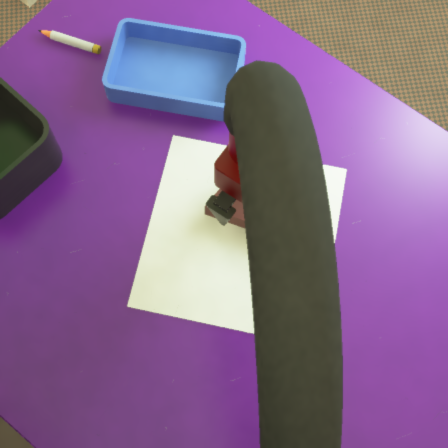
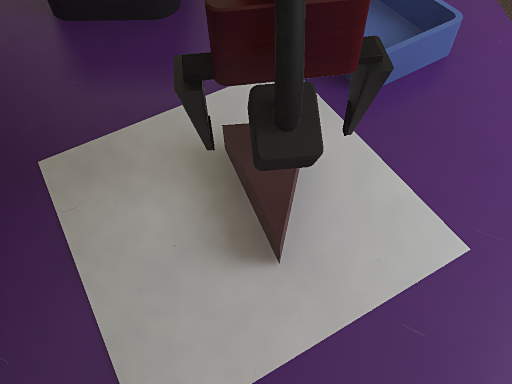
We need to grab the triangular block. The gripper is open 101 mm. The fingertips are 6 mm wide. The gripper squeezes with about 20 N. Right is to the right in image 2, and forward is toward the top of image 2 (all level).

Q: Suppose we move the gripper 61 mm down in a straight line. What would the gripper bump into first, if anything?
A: The table
